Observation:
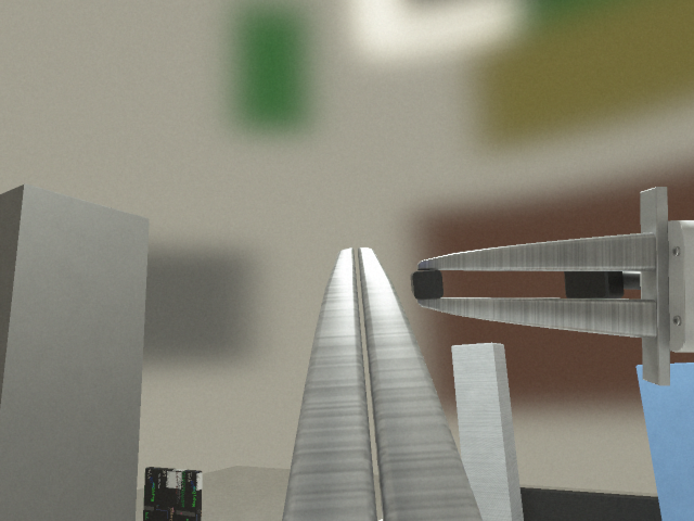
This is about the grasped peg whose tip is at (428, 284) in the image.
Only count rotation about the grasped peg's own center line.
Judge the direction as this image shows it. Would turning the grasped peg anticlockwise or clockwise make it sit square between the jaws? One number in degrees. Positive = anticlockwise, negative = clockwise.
-5
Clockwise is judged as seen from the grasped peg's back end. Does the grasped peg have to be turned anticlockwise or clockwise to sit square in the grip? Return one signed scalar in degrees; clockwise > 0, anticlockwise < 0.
-5
